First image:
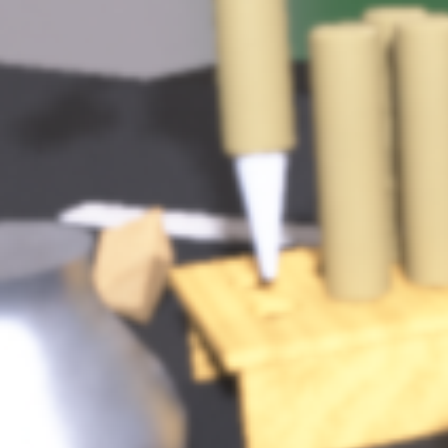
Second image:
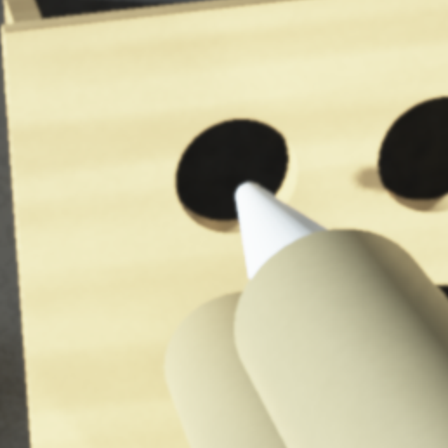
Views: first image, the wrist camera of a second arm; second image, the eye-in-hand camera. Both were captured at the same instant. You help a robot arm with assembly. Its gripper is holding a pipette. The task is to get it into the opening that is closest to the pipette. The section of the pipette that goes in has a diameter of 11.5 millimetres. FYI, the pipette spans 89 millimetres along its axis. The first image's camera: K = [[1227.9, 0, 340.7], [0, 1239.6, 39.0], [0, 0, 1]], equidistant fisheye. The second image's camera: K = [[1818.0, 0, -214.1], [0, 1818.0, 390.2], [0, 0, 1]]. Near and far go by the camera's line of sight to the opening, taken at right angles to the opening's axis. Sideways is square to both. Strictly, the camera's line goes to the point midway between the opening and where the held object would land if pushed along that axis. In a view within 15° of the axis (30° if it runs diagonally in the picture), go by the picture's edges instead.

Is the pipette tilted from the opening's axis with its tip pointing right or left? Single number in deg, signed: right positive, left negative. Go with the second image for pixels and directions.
-1.2
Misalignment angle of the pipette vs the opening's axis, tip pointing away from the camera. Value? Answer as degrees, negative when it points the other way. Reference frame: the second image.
-0.8
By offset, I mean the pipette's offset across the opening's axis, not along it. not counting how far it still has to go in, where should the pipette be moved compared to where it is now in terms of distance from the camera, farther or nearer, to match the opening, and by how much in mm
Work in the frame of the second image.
farther, 1.0 mm
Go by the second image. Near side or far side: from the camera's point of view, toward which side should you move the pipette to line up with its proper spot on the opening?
Far side
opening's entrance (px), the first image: (276, 307)
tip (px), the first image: (269, 275)
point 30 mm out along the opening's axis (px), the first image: (266, 178)
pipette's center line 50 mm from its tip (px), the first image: (252, 50)
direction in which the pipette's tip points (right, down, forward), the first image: [0.06, 0.99, 0.12]
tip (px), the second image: (249, 194)
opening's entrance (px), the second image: (235, 176)
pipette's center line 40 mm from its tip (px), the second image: (370, 376)
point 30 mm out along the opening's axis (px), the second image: (305, 294)
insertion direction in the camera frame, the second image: [0.03, -0.44, 0.90]
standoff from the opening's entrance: 0.0079 m
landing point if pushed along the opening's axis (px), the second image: (232, 167)
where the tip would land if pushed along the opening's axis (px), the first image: (272, 308)
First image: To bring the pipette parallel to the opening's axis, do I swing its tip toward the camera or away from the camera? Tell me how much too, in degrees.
away, 1.5 degrees
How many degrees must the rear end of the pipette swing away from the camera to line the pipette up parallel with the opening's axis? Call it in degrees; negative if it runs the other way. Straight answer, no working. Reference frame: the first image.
-1.5
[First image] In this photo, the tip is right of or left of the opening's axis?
left
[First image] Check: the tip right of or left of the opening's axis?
left
